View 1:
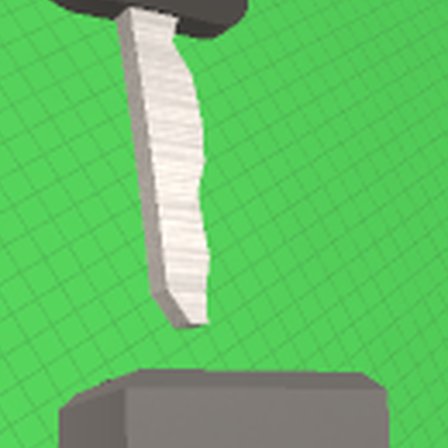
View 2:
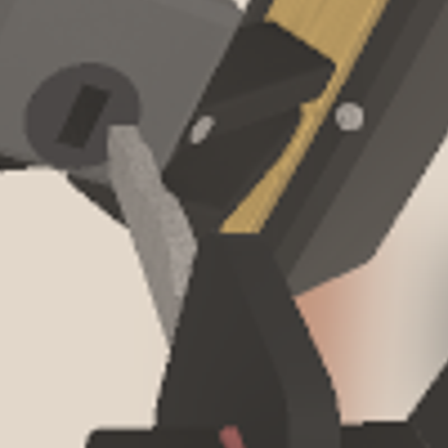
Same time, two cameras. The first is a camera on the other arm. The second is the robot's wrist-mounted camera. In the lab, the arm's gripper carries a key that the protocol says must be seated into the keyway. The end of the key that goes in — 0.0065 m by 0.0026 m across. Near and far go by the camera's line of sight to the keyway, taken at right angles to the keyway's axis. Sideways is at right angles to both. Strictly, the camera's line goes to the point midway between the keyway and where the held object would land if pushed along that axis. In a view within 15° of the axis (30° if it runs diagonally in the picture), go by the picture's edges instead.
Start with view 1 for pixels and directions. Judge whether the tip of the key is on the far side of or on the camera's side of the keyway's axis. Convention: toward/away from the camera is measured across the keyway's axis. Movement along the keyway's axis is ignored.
Camera's side
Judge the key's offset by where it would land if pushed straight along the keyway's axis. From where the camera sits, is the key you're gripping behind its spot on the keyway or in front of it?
In front
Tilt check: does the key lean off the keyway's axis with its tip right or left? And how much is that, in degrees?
3° right
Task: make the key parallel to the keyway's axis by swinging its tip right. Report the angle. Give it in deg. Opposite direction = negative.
-3
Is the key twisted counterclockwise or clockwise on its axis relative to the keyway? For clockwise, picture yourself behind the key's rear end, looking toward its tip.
Counterclockwise
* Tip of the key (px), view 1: (190, 326)
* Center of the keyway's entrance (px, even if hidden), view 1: (167, 382)
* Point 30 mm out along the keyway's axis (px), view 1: (149, 73)
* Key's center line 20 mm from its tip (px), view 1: (165, 117)
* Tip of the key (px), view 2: (121, 133)
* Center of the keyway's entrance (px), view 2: (83, 117)
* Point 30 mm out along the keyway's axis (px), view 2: (162, 289)
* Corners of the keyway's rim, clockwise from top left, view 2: (83, 83), (111, 92), (82, 149), (55, 141)
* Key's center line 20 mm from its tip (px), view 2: (167, 252)
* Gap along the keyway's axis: 4.8 mm
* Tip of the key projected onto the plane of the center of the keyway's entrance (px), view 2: (109, 111)
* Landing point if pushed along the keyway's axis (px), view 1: (192, 379)
